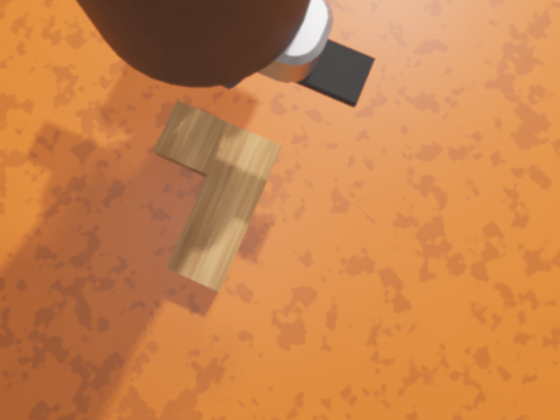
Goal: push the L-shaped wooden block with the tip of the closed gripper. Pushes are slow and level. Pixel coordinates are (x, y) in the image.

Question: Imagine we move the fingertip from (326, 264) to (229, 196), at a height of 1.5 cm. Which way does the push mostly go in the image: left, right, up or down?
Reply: left

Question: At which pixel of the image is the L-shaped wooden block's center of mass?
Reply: (217, 187)

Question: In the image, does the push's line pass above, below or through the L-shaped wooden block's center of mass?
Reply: Through it

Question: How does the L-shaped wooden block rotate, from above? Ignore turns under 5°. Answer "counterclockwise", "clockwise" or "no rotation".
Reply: no rotation
